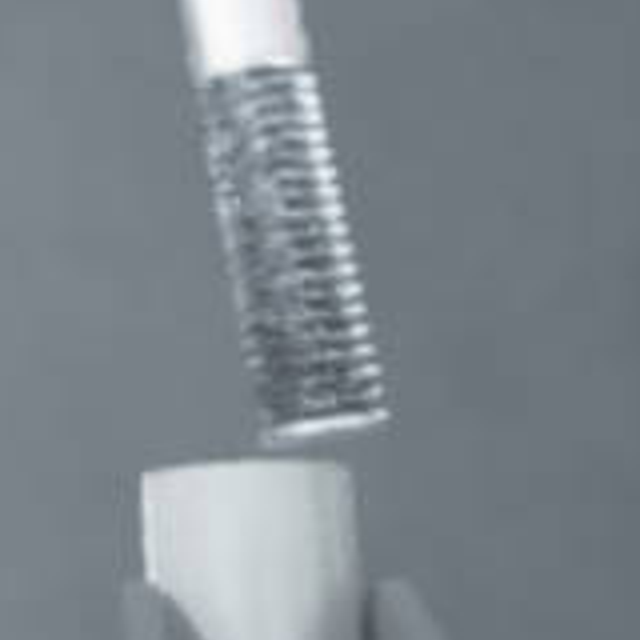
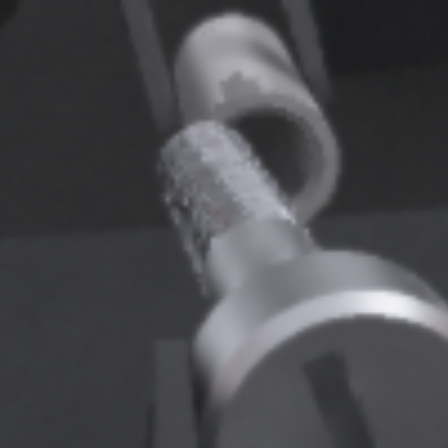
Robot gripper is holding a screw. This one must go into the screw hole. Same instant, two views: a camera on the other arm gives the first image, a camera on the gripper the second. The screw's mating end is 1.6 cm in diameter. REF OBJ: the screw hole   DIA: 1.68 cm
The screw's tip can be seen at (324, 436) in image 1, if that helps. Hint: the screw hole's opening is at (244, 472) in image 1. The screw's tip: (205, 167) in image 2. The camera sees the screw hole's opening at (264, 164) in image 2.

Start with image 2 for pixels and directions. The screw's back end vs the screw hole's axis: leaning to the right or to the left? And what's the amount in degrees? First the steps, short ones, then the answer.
Tip at (205, 167)
50 mm back along its center line: (268, 283)
If it were straight, that would be at (229, 291)
The difference has a component of 39.3 px to the right
At about 7.96 px/mm, that's 39.3 / 7.96 = 4.9 mm
Its back end leans asin(4.9 / 50) = 6° that way, so its tip points to the left
Final answer: right, 6 degrees

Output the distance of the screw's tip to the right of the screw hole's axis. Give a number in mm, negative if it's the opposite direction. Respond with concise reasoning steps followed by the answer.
Tip at (205, 167), screw hole at (264, 164)
Gap along the axis ≈ 3.6 mm
Pushed straight in, it lands at (203, 160)
Its miss has a component of 57.1 px to the left
Scale that way ≈ 5.98 px/mm
Offset = 57.1 / 5.98 = 9.5 mm
Final answer: -9.5

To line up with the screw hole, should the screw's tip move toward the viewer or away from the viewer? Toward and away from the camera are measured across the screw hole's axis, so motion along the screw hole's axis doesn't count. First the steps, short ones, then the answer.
Image 2: tip at (205, 167), screw hole at (264, 164)
Image 1: tip at (324, 436), screw hole at (244, 472)
Let g be the gap along the axis, d the offset away from image 2's camera, and s the offset to the right in image 2
s ≈ -9.6 mm
In image 2 it looks -2.6 mm out along the axis: 0.32 g + 0.94 d + 0.07 s = -2.6
In image 1 it looks 3.8 mm out along the axis: 1.0 g - 0.09 d + 0.01 s = 3.8
Solving: g = 3.6 mm, d = -3.3 mm
Final answer: away
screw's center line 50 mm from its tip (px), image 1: (250, 64)
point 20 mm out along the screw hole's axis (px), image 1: (232, 314)
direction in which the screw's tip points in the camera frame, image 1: [0.14, 0.95, -0.27]
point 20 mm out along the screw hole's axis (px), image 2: (278, 204)
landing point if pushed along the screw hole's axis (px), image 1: (326, 466)
